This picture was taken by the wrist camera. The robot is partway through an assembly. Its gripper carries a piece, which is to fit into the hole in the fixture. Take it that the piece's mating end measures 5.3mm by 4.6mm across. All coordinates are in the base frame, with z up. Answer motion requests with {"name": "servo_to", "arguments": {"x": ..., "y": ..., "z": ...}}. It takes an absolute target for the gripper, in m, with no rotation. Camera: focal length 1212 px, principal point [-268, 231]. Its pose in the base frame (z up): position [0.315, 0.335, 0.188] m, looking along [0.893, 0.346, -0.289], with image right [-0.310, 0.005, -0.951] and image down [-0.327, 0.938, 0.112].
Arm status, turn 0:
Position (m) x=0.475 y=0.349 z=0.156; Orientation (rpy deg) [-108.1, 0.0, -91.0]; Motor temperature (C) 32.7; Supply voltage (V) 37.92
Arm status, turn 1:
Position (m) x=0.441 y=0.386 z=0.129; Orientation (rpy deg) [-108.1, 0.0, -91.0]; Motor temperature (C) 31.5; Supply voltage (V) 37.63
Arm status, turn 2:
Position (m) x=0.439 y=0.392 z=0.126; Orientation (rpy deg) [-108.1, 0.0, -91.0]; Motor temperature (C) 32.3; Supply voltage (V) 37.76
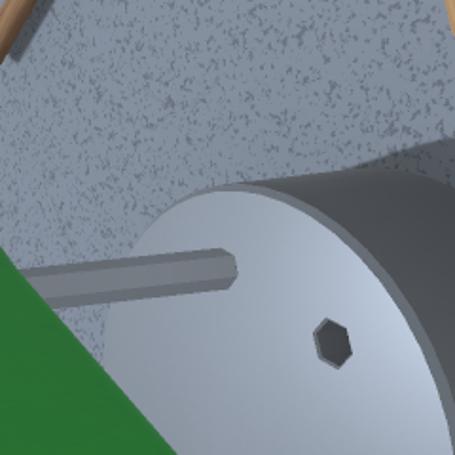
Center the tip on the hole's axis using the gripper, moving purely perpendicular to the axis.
{"name": "servo_to", "arguments": {"x": 0.436, "y": 0.403, "z": 0.126}}
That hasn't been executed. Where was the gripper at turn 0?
x=0.475 y=0.349 z=0.156
